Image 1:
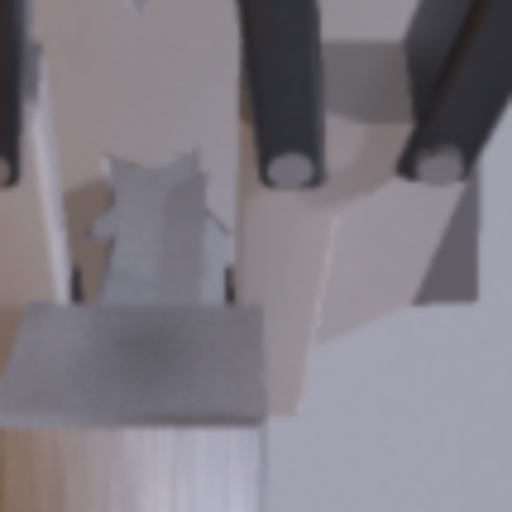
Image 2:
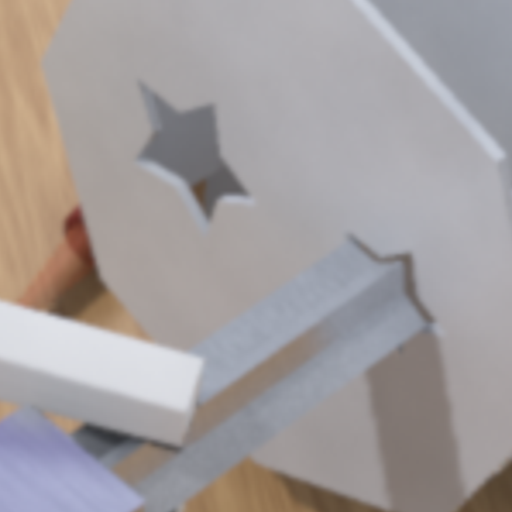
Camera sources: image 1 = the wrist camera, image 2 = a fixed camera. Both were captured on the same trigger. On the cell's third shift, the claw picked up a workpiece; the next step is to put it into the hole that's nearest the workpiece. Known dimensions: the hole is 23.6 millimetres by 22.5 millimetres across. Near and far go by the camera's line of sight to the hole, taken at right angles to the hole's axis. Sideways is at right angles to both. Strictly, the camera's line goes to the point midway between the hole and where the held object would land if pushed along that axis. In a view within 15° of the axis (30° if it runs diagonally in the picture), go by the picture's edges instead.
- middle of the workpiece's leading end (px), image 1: [170, 220]
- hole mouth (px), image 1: [154, 214]
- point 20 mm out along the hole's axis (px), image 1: [149, 253]
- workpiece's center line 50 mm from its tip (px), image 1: [155, 336]
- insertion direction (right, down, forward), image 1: [0.01, -0.44, 0.90]
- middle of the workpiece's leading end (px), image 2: [381, 291]
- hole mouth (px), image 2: [386, 294]
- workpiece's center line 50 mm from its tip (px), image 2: [178, 435]
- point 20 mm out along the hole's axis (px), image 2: [308, 348]
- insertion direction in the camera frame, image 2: [0.73, -0.46, 0.51]
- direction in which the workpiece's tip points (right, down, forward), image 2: [0.72, -0.47, 0.51]
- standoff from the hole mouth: 2 mm
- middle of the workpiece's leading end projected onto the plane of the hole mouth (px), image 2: [390, 284]
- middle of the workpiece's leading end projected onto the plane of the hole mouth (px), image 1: [170, 216]
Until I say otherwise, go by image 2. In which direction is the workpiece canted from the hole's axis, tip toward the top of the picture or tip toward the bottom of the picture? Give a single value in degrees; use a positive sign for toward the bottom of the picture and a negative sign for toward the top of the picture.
-1
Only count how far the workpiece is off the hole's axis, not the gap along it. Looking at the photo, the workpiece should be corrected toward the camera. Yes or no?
No
